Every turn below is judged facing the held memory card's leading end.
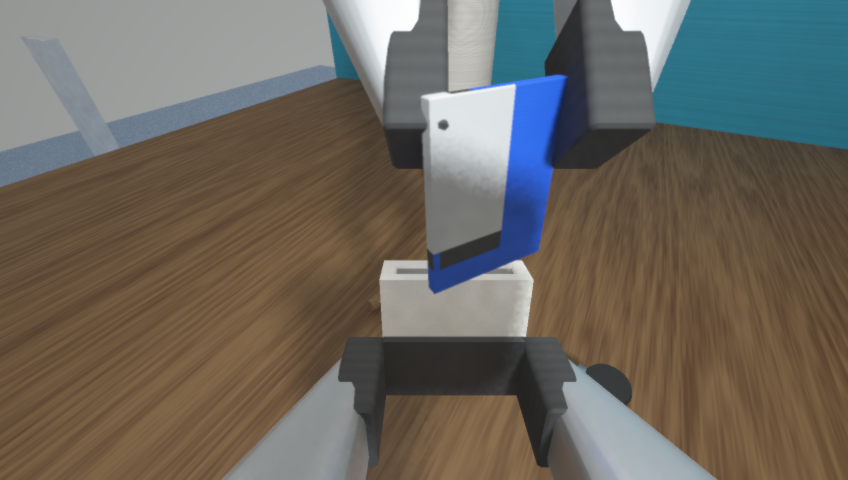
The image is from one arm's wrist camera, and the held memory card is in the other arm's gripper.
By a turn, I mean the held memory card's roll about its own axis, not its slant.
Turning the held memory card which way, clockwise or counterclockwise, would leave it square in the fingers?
counterclockwise
